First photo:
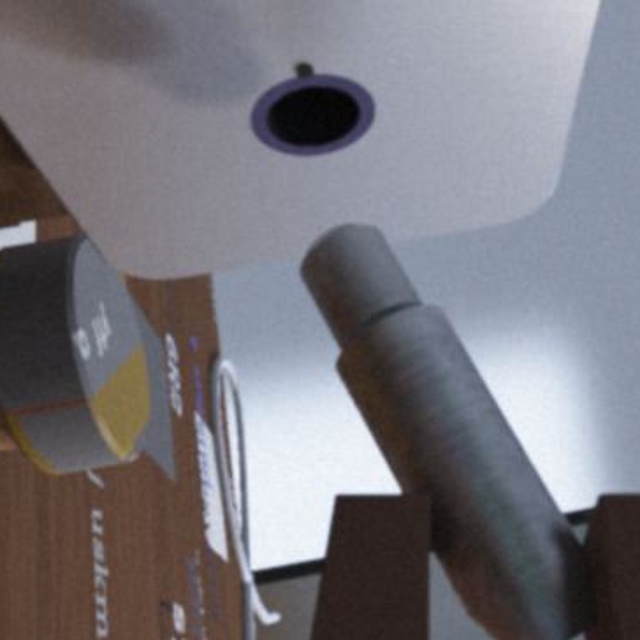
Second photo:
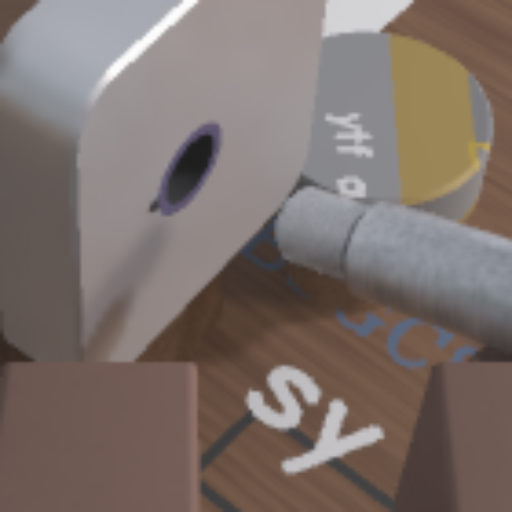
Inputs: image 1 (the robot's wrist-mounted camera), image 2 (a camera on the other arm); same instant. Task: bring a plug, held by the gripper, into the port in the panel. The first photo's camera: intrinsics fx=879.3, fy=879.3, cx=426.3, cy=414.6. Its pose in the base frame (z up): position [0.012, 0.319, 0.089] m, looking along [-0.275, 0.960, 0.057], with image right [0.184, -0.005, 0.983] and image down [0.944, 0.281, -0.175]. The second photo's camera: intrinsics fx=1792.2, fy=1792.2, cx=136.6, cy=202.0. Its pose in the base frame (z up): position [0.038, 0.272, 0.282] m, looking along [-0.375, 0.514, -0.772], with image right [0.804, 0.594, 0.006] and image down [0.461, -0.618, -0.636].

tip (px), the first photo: (335, 244)
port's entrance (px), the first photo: (313, 117)
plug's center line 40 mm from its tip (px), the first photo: (504, 545)
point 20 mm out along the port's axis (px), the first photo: (339, 263)
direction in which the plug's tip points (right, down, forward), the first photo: [-0.47, -0.84, 0.28]
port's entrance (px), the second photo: (189, 169)
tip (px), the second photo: (291, 220)
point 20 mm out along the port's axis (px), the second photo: (304, 237)
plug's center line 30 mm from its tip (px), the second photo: (477, 284)
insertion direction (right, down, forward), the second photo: [-0.79, -0.48, 0.39]
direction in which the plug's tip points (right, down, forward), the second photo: [-0.75, -0.27, 0.61]
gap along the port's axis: 0.0169 m
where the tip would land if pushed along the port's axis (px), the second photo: (195, 163)
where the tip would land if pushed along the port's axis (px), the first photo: (314, 124)
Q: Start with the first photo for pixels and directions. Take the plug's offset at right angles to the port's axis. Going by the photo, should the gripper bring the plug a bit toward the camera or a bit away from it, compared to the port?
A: A bit toward the camera, 1.4 mm.
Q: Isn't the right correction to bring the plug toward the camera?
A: Yes
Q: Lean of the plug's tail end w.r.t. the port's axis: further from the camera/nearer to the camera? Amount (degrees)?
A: nearer, 1 degree
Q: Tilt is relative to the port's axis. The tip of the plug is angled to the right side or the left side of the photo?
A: It is angled to the left side.
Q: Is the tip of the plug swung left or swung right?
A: It's swung left.
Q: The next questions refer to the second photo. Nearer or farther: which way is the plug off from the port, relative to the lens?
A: Farther
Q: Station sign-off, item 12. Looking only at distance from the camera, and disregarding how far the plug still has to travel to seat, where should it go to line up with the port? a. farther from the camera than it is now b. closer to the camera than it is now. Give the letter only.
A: b
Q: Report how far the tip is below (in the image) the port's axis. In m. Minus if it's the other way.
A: -0.0011
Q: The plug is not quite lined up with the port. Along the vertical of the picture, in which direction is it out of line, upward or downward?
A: Upward
